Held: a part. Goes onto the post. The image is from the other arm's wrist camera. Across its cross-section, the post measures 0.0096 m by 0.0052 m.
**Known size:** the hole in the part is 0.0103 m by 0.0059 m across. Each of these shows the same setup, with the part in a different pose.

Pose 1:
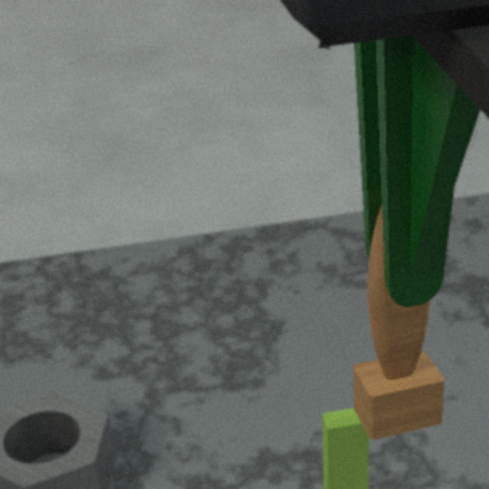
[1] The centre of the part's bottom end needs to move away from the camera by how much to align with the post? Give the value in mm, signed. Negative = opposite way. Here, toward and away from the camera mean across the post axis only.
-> +7
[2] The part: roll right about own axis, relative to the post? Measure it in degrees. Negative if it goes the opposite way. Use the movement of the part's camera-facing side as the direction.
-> +5
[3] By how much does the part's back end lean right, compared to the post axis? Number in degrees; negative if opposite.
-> -1
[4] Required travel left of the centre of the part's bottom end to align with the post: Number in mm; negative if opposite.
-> +11
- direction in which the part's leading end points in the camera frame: [-0.01, 0.82, 0.57]
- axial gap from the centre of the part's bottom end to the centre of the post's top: 6 mm

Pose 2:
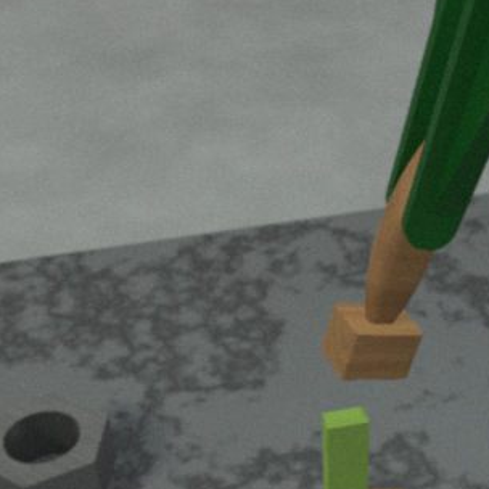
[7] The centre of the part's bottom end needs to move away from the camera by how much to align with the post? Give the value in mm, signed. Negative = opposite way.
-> -1
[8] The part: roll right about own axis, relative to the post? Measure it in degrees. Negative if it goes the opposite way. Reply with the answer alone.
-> +10
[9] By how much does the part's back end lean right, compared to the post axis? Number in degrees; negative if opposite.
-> +16
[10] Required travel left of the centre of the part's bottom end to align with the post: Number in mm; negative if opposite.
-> +4
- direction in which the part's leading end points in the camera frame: [-0.30, 0.82, 0.49]
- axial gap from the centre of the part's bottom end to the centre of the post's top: 14 mm

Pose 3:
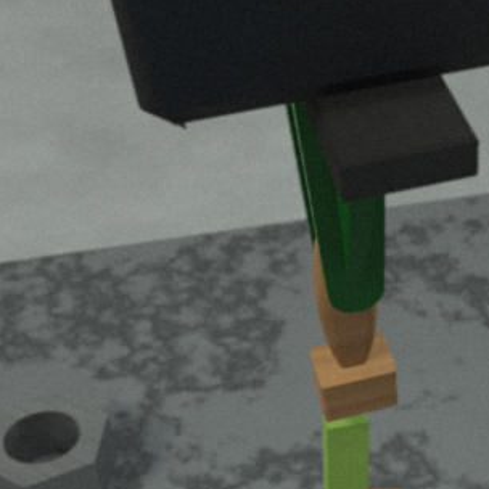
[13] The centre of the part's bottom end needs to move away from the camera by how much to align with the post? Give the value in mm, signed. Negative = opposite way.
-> 0
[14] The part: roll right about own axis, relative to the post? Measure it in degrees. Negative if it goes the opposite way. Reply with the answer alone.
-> 0
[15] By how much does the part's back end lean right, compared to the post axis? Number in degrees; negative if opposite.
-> -4
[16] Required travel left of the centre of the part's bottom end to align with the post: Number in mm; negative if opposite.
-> +2
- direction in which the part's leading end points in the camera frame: [0.03, 0.66, 0.75]
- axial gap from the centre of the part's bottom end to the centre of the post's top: 5 mm
